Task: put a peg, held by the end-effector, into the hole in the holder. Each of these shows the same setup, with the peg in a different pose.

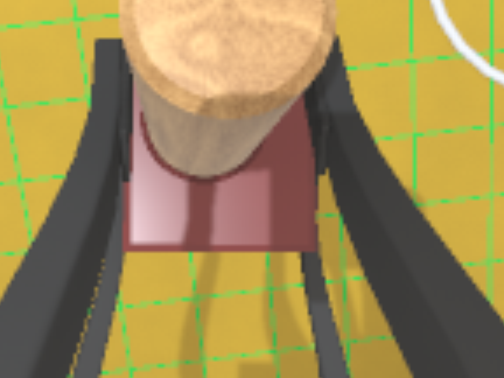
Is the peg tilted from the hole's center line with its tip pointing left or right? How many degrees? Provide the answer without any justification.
right, 0.1°
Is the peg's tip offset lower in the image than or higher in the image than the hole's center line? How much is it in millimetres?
lower, 0.1 mm
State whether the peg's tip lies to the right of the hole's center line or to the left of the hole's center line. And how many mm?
0.0 mm
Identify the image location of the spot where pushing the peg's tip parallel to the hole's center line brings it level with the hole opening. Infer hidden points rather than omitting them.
[204, 120]
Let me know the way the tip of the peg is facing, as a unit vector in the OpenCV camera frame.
[-0.06, 0.14, 0.99]

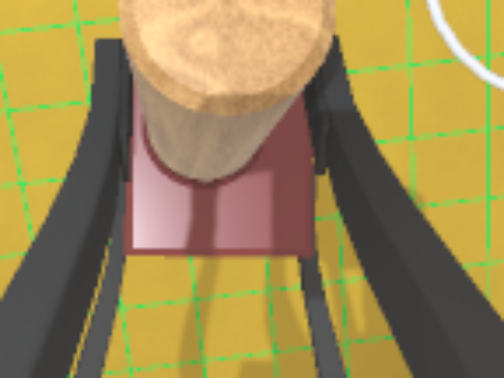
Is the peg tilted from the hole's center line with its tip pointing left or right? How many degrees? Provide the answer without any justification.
right, 0.1°
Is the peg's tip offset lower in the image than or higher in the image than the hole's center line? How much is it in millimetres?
0.0 mm
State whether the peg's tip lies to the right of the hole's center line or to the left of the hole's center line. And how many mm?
0.0 mm
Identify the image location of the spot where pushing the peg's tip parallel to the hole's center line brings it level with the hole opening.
[204, 126]
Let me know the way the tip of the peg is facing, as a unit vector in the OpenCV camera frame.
[-0.06, 0.15, 0.99]

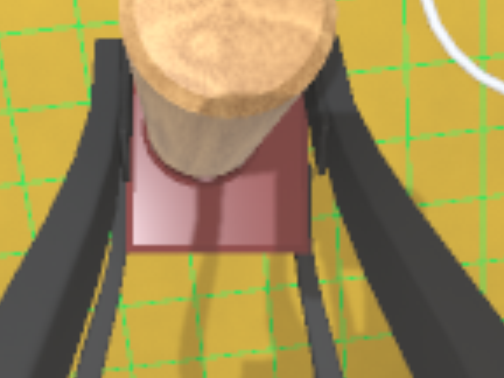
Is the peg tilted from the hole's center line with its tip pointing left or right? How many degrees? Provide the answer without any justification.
0.0°
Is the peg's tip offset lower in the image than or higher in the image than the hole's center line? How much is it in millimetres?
0.0 mm
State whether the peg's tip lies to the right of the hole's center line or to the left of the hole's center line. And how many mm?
0.0 mm
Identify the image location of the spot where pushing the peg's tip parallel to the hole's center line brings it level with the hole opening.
[202, 127]
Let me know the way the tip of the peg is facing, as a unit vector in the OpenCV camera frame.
[-0.06, 0.14, 0.99]

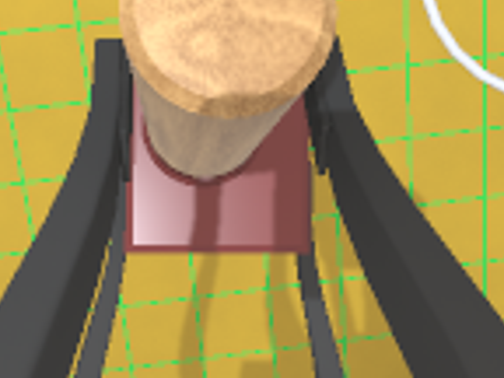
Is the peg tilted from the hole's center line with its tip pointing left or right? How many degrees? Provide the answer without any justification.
0.0°
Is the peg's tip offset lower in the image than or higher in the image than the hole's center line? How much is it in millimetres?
0.0 mm
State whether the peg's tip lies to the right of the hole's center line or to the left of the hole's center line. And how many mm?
0.0 mm
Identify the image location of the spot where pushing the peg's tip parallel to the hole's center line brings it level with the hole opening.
[203, 125]
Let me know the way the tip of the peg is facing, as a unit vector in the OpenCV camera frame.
[-0.06, 0.14, 0.99]

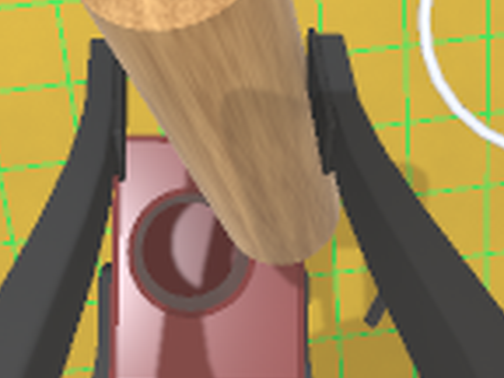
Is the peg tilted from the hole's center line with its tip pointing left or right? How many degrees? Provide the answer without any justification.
right, 12.8°
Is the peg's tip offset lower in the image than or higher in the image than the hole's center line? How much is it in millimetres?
higher, 9.7 mm
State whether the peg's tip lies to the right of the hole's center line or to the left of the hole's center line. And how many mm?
right, 20.6 mm
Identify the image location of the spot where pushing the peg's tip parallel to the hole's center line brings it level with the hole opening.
[279, 210]
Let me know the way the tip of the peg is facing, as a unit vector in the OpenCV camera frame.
[0.17, 0.40, 0.90]

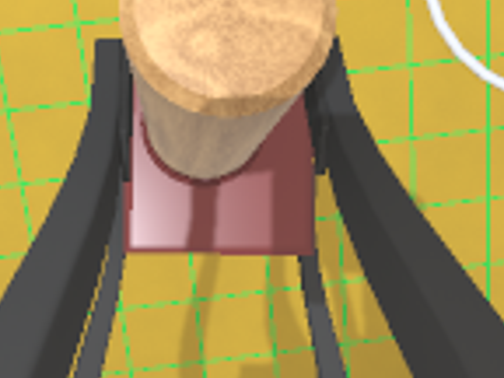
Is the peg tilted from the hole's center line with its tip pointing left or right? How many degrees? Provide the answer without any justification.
0.0°
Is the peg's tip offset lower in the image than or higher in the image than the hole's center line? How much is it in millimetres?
0.0 mm
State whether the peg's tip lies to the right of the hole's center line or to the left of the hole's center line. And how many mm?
0.0 mm
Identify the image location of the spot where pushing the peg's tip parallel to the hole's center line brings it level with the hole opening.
[203, 124]
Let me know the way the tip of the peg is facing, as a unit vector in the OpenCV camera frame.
[-0.06, 0.14, 0.99]

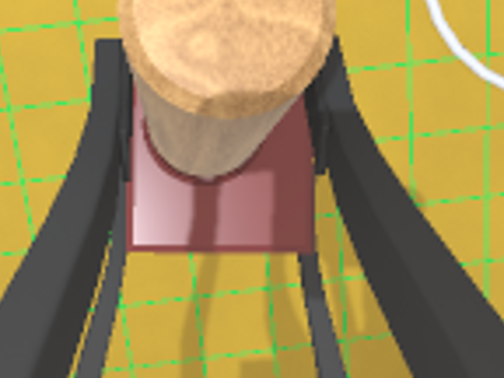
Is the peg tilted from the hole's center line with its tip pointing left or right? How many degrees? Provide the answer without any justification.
right, 0.2°
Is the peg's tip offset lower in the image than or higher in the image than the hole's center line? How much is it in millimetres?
higher, 0.1 mm
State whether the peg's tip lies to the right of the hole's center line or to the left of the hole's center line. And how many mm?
0.0 mm
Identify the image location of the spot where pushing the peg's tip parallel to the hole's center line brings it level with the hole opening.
[204, 123]
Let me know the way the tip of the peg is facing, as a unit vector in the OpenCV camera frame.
[-0.05, 0.14, 0.99]

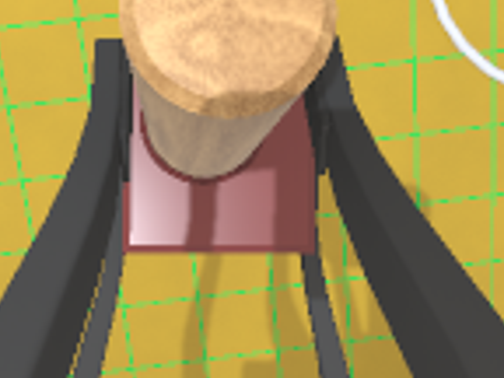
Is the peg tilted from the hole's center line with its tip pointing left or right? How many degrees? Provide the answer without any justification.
left, 0.2°
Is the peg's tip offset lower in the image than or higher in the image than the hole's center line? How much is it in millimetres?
0.0 mm
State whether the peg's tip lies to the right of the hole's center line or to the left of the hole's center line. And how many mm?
right, 0.1 mm
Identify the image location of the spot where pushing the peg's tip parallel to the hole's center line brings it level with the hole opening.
[204, 120]
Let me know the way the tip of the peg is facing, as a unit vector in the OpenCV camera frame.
[-0.06, 0.14, 0.99]
